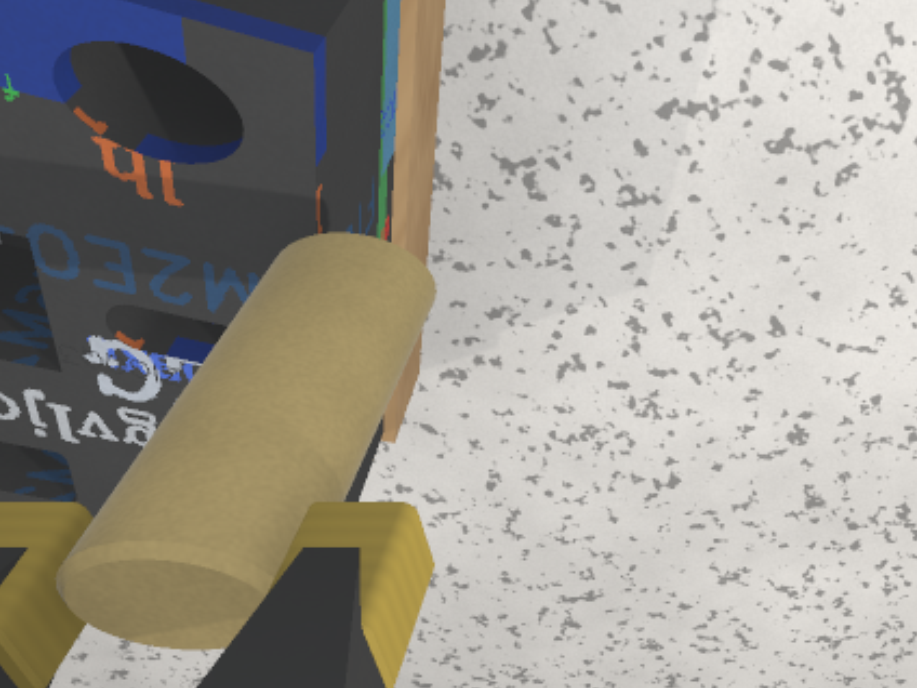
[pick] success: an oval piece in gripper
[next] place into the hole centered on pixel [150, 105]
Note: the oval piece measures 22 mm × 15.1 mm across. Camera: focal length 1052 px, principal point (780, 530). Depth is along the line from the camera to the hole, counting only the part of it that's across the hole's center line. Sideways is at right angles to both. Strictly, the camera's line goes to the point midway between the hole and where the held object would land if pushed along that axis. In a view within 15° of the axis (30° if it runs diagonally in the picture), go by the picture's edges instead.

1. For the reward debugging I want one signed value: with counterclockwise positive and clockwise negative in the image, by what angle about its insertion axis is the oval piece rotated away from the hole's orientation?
17.1°

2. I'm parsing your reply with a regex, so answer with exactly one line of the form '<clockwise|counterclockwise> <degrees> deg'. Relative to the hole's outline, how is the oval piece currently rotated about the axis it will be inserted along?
counterclockwise 17.1 deg

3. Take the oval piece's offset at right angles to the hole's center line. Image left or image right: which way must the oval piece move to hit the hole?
Image left

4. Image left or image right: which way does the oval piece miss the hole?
Image right

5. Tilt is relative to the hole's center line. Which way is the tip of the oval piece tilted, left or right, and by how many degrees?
Right, 3.2 degrees

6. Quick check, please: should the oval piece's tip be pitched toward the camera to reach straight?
Yes
